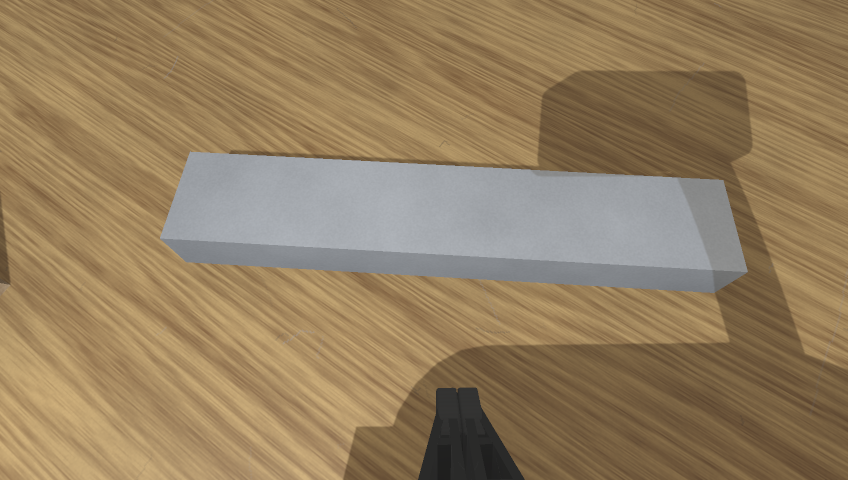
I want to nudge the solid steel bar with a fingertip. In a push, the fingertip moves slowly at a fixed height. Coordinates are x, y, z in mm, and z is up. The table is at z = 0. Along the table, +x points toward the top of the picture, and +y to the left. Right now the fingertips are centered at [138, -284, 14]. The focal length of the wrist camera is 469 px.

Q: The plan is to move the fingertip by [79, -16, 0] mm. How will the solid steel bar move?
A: It slides, and turns counterclockwise by about 25° (seen from above).

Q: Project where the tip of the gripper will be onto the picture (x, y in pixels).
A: [496, 170]

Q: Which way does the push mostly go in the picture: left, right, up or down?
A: up

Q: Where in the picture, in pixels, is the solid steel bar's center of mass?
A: [450, 221]

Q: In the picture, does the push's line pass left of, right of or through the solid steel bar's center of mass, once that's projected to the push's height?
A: Right of it
